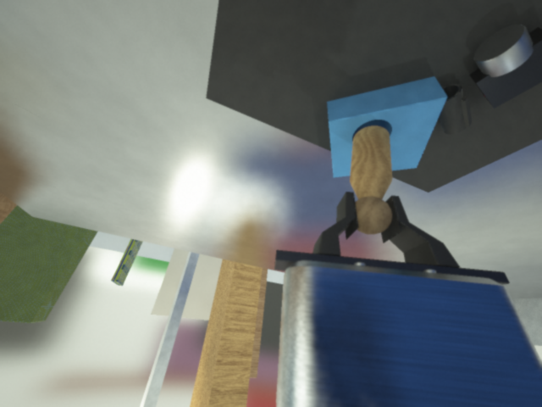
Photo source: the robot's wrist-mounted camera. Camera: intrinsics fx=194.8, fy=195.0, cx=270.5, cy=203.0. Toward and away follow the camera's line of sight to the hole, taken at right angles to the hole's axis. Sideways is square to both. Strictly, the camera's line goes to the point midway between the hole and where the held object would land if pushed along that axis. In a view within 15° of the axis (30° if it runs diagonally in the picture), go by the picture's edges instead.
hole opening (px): (371,135)
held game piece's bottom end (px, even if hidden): (370,139)
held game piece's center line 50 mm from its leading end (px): (370,184)
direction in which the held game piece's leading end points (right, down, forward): [0.27, -0.82, 0.51]
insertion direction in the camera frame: [0.10, -0.85, 0.51]
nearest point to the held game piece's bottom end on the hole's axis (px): (372,137)
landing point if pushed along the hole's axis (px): (370,137)
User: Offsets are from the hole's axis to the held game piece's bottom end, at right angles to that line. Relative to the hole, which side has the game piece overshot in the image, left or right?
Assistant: Left
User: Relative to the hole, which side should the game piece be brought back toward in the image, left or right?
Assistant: Right
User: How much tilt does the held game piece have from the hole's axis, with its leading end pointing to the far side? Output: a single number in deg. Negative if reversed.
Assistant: 6
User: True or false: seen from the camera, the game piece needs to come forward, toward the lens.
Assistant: True
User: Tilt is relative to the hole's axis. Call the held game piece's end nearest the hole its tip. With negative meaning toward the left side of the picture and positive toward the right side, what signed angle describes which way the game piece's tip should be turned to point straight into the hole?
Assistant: -8°
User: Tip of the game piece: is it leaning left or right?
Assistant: Right.
